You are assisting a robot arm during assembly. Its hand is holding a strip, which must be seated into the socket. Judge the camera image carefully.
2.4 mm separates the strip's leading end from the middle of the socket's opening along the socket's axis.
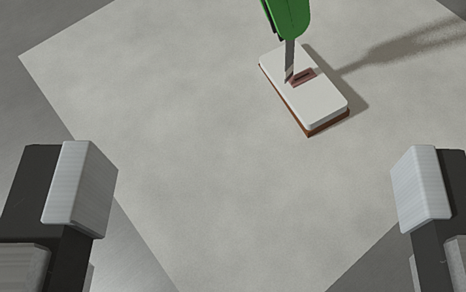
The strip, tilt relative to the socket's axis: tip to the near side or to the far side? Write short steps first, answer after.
If it were straight, the strip would be seen about 41° from end-on
It's seen about 48° from end-on
Its rear end leans 48 - 41 = 7° to the far side, so its tip points to the near side
=> near side
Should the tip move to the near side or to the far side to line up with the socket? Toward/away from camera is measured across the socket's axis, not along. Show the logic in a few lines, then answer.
Tip at (288, 79), socket at (301, 76)
Gap along the axis ≈ 2.4 mm
Pushed straight in, it lands at (289, 81)
Its miss has a component of 3.5 px to the near side
Scale that way ≈ 1.16 px/mm
Offset = 3.5 / 1.16 = 3.0 mm
=> far side
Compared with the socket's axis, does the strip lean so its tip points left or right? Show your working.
Tip at (288, 79)
20 mm back along its center line: (289, 53)
If it were straight, that would be at (285, 56)
The difference has a component of 4.1 px right
At about 1.64 px/mm, that's 4.1 / 1.64 = 2.5 mm
Its rear end leans asin(2.5 / 20) = 7° that way, so its tip points left
=> left
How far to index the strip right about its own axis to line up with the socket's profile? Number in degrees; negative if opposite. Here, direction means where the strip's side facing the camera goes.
-30
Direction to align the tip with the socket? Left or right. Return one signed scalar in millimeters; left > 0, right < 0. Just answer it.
-8.8
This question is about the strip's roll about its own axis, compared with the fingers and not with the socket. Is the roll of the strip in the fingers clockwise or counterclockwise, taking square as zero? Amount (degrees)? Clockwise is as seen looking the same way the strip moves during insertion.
29° counterclockwise
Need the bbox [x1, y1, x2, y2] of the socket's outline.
[294, 72, 309, 80]
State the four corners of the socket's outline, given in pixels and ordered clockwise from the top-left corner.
(294, 79), (308, 72), (309, 73), (295, 80)
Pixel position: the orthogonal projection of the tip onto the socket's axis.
(301, 74)
